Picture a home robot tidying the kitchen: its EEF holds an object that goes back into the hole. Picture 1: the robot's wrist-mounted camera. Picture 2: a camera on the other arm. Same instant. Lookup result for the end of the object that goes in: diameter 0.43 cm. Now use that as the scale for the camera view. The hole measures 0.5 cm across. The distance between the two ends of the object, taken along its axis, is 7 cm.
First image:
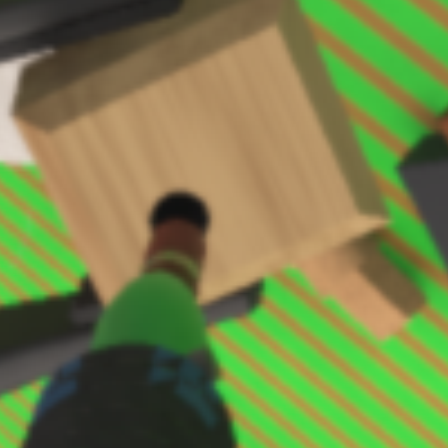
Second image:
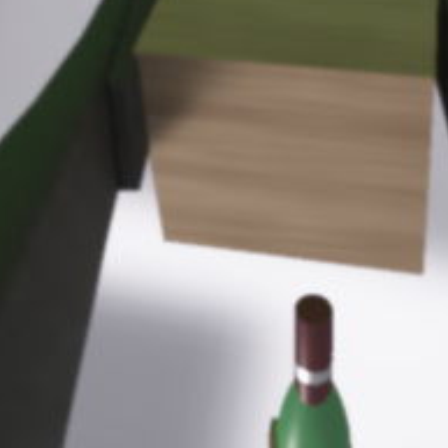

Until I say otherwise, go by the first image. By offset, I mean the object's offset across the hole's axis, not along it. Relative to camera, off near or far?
Near

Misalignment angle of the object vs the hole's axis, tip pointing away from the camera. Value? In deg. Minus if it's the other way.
-2.5

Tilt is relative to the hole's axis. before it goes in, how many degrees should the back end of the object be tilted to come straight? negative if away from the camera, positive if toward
+2.5°

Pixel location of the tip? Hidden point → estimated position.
(177, 246)

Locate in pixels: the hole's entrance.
(179, 220)

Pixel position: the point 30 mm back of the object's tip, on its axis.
(137, 420)

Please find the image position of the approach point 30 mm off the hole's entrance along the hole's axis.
(198, 338)

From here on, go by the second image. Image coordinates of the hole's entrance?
(277, 191)

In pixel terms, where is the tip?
(313, 308)

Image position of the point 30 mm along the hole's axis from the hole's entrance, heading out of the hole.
(288, 375)

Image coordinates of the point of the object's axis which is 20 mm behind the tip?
(313, 438)

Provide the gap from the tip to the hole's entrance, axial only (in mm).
18 mm

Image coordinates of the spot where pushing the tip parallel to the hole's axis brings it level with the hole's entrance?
(309, 191)

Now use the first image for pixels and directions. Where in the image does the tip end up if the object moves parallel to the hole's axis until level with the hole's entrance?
(168, 186)
